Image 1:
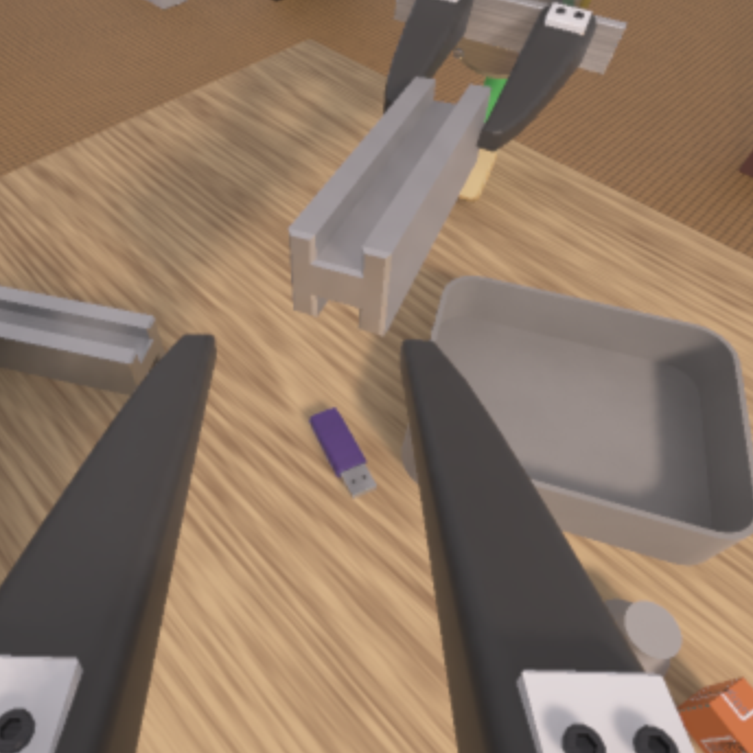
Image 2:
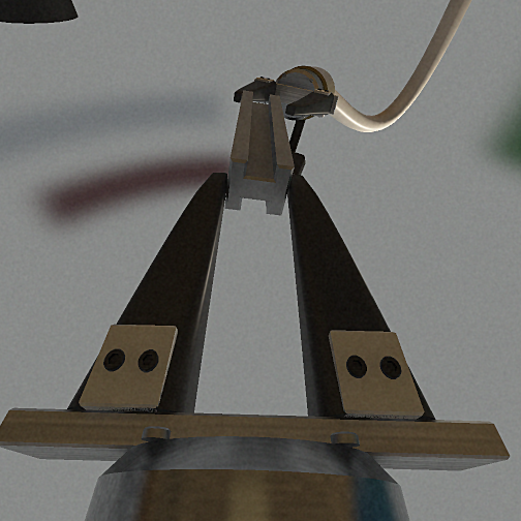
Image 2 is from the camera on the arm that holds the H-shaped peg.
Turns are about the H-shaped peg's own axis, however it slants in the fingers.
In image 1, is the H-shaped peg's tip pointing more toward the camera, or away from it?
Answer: toward

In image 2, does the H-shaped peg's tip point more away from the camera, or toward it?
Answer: away

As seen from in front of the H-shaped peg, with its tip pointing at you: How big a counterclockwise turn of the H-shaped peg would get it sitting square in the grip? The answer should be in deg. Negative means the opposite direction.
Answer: -7
